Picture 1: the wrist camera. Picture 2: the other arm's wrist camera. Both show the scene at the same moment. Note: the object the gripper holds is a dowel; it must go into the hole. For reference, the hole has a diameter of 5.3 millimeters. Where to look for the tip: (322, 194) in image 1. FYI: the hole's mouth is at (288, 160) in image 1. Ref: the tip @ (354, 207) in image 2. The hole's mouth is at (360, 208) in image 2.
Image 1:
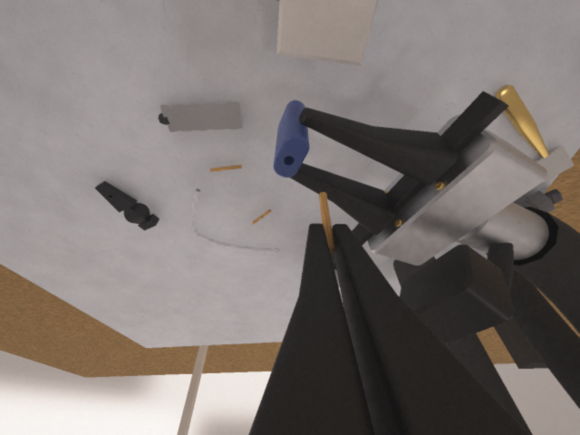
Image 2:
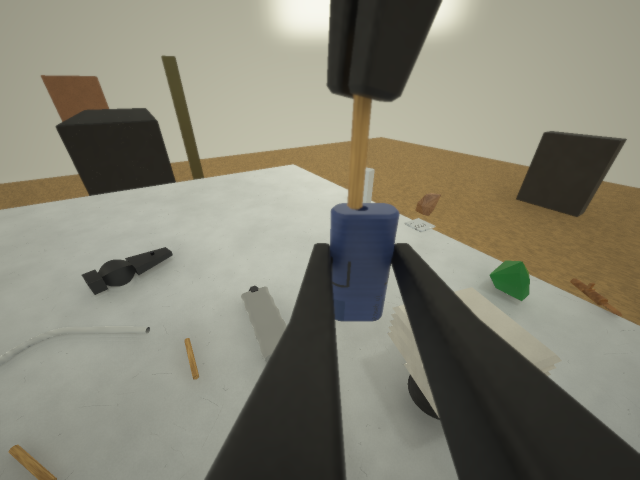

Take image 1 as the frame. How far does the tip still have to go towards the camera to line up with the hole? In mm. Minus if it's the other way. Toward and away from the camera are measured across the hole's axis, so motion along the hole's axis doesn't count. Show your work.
Image 1: tip at (322, 194), hole at (288, 160)
Image 2: tip at (354, 207), hole at (360, 208)
Let g be the gap along the axis, d the offset away from image 1's camera, and s the offset to the right in image 1
s ≈ 16.4 mm
In image 1 it looks 16.3 mm out along the axis: 0.5 g + 0.86 d - 0.12 s = 16.3
In image 2 it looks 0.0 mm out along the axis: 0.93 g - 0.24 d - 0.29 s = 0.0
Solving: g = 9.2 mm, d = 15.9 mm
=> 15.9
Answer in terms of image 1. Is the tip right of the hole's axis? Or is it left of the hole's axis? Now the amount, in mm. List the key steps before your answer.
Tip at (322, 194), hole at (288, 160)
Gap along the axis ≈ 9.3 mm
Pushed straight in, it lands at (321, 184)
Its miss has a component of 30.9 px right
Scale that way ≈ 1.89 px/mm
Offset = 30.9 / 1.89 = 16.3 mm
=> 16.3 mm right
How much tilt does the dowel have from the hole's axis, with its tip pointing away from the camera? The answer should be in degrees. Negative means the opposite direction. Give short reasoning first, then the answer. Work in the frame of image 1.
If it were straight, the dowel would be seen about 38° from end-on
It's seen about 38° from end-on
Its back end leans 38 - 38 = 0°
=> 0
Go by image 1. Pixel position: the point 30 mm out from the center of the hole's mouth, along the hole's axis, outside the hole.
(287, 197)
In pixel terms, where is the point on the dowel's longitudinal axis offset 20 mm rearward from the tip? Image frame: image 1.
(326, 220)
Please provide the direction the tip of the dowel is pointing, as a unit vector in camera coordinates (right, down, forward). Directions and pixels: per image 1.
[0.02, -0.70, 0.72]
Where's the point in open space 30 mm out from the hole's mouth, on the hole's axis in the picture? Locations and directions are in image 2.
(368, 116)
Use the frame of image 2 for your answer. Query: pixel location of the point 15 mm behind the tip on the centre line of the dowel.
(358, 149)
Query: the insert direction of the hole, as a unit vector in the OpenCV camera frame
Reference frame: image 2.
[0.00, 0.86, 0.51]
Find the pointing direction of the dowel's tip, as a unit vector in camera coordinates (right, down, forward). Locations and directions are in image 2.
[0.00, 0.86, 0.51]
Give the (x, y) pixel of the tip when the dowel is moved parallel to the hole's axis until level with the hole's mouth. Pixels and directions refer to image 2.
(352, 237)
